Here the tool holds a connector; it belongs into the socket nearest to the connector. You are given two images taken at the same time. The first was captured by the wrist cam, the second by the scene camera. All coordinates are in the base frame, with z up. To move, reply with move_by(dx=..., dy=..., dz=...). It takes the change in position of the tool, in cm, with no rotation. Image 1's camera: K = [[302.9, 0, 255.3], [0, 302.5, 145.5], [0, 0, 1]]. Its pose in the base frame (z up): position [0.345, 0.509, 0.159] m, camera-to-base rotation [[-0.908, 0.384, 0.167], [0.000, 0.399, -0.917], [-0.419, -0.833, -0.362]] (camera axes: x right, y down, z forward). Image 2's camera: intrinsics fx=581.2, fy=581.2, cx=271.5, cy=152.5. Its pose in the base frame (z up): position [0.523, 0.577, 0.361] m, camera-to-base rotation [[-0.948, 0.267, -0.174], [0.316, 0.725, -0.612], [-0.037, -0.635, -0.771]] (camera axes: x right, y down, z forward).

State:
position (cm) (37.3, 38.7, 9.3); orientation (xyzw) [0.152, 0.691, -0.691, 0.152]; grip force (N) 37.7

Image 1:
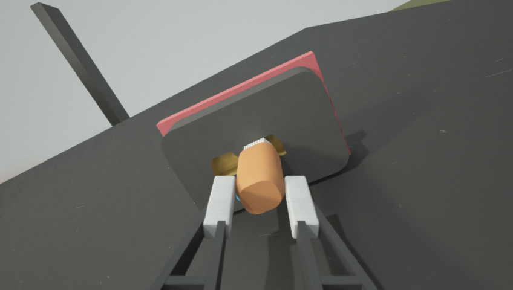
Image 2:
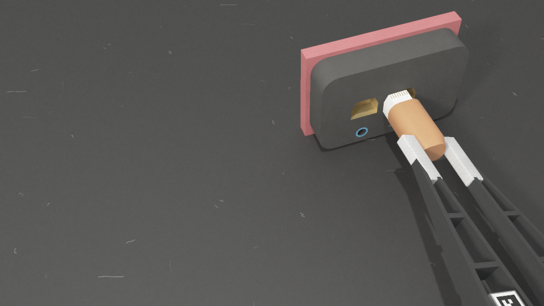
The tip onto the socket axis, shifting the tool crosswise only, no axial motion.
move_by(dx=-0.5, dy=0.0, dz=0.0)
